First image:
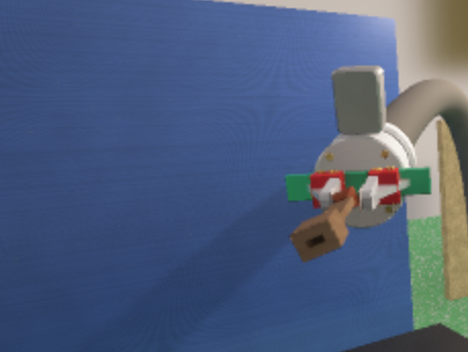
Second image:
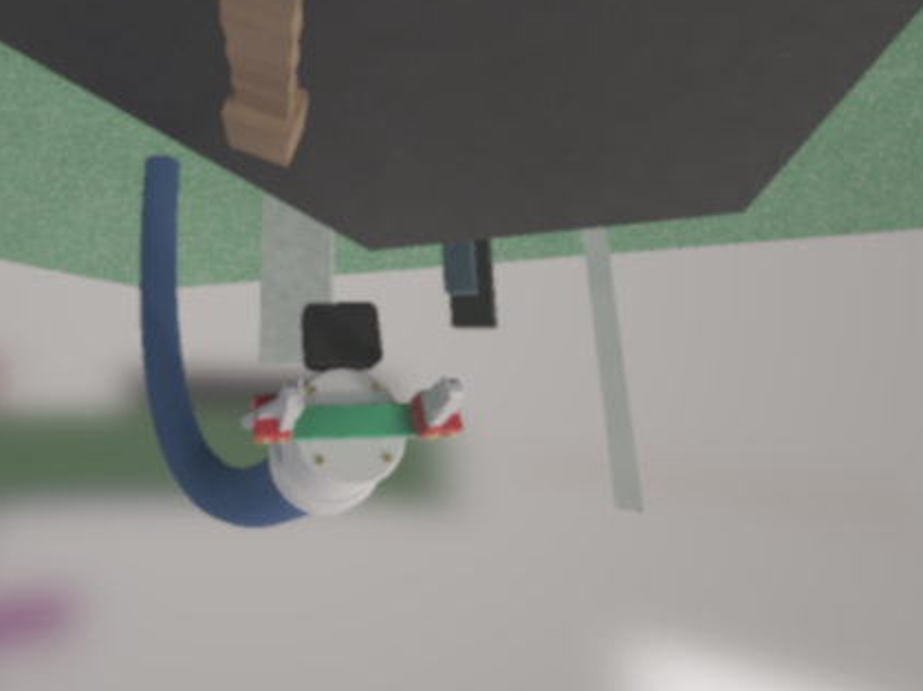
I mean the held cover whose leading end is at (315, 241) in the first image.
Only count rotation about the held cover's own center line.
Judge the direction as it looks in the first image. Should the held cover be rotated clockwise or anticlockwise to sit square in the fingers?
Clockwise
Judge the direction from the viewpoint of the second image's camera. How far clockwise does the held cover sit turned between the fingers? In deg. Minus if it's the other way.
20
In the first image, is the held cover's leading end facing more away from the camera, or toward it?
Toward
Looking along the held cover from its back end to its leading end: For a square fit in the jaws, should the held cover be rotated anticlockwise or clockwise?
Anticlockwise
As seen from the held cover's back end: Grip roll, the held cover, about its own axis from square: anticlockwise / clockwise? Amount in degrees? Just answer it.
Clockwise, 20 deg
